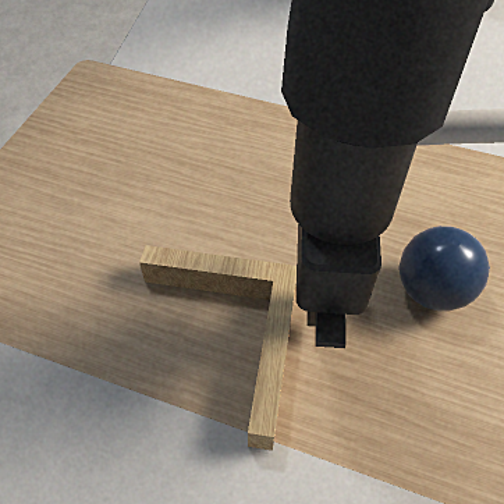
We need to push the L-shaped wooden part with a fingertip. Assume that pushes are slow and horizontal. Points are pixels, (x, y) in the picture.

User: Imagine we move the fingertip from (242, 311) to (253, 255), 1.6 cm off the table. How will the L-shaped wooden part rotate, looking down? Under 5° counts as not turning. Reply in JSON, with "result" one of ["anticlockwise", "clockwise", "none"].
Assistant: {"result": "none"}
